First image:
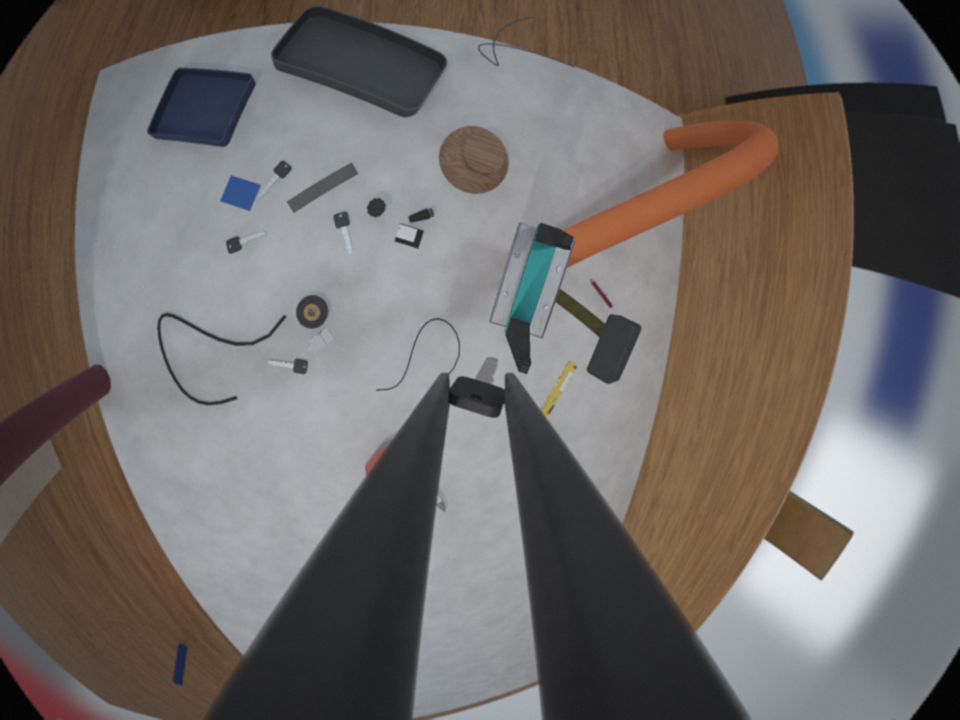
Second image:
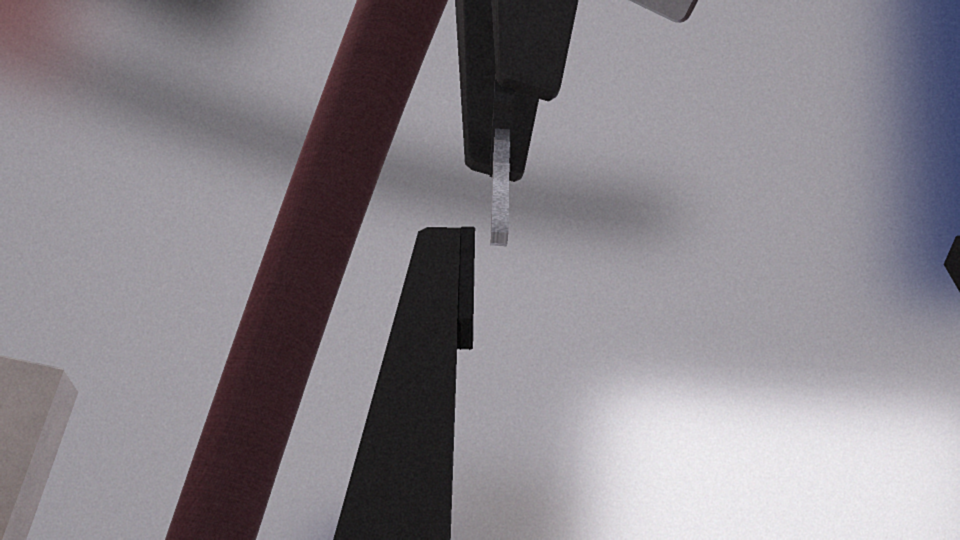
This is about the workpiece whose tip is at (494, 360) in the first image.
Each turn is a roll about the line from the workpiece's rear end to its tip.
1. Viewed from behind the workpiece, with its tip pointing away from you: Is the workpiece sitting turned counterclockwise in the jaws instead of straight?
no
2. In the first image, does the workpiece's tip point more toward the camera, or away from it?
away
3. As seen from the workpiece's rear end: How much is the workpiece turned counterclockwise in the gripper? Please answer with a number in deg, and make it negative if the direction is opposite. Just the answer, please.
-15
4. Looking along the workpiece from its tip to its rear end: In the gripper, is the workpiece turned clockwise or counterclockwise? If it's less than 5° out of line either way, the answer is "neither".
counterclockwise
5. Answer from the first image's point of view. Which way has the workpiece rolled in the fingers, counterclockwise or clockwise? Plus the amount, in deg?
clockwise, 15°
